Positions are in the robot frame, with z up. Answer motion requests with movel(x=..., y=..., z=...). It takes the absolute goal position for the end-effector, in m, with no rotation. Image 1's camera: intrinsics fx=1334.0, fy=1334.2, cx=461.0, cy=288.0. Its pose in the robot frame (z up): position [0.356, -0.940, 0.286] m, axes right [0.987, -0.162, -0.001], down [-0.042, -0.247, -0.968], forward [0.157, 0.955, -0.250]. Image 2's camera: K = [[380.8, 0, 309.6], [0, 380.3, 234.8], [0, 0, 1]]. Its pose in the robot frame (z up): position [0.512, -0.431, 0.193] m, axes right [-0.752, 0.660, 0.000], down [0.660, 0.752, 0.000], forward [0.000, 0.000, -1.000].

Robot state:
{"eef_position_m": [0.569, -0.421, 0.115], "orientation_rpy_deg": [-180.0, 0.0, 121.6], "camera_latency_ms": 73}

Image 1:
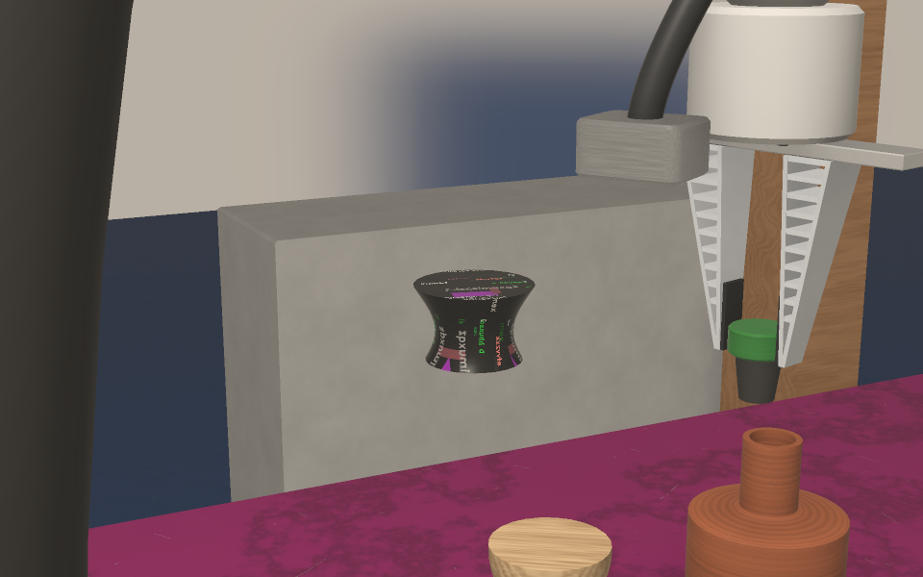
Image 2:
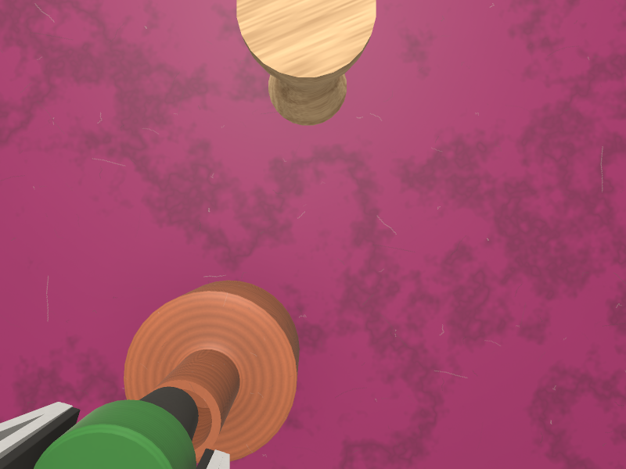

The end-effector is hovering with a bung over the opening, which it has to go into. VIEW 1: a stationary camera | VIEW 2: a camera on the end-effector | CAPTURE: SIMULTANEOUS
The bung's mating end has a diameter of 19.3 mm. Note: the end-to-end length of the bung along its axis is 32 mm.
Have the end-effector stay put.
movel(x=0.569, y=-0.421, z=0.115)
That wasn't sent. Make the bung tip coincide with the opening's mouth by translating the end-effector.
movel(x=0.580, y=-0.415, z=0.094)
